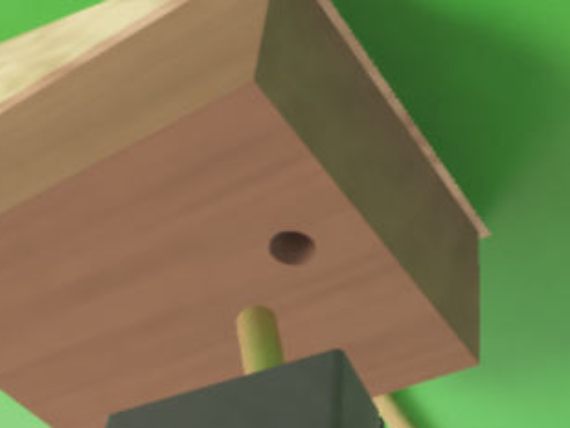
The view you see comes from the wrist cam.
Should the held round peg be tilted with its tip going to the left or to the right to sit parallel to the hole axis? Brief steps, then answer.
Tip at (256, 321)
10 mm back along its center line: (269, 391)
If it were straight, that would be at (243, 401)
The difference has a component of 23.7 px to the right
At about 10.67 px/mm, that's 23.7 / 10.67 = 2.2 mm
Its back end leans asin(2.2 / 10) = 13° that way, so its tip points to the left
Answer: right
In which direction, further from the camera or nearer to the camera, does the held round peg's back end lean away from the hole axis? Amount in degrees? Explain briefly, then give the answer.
If it were straight, the held round peg would be seen about 50° from end-on
It's seen about 41° from end-on
Its back end leans 50 - 41 = 9° nearer to the camera, so its tip points further from the camera
Answer: nearer, 9°
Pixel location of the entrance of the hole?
(292, 248)
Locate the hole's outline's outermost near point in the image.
(295, 231)
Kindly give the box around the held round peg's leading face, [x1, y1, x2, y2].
[236, 305, 276, 336]
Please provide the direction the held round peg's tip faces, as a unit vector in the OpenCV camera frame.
[-0.13, -0.71, 0.69]
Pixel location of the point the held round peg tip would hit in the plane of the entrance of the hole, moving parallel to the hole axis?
(269, 240)
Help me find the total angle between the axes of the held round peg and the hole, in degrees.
16°
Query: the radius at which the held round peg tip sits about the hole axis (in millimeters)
2.6 mm
